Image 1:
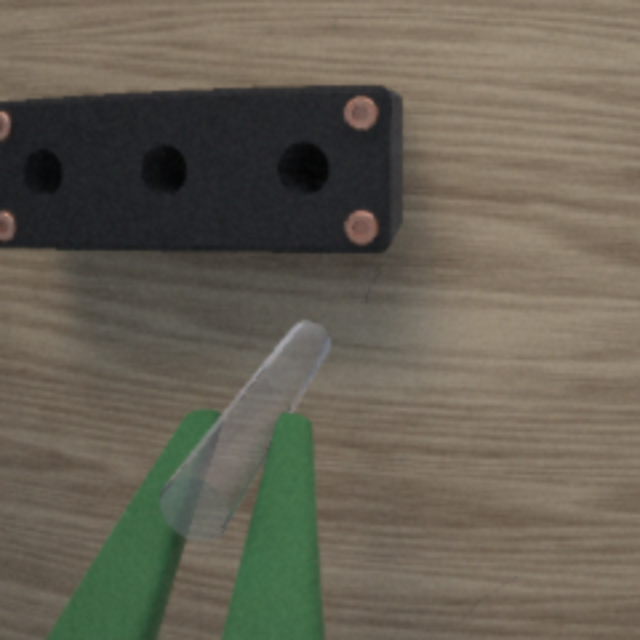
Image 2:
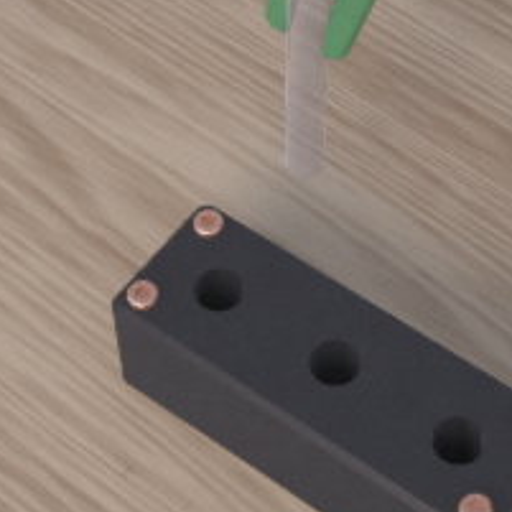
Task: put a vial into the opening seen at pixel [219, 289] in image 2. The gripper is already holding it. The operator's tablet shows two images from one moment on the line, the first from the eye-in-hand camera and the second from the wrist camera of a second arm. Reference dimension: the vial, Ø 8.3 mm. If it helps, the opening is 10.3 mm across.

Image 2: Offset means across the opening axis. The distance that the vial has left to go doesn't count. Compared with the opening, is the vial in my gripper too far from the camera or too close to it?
It's too far from the camera.
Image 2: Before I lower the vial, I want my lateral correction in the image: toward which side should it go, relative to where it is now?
The left.
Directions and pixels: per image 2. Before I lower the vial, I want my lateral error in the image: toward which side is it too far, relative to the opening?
The right.
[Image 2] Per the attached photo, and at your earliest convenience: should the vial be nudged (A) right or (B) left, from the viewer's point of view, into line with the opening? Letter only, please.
B
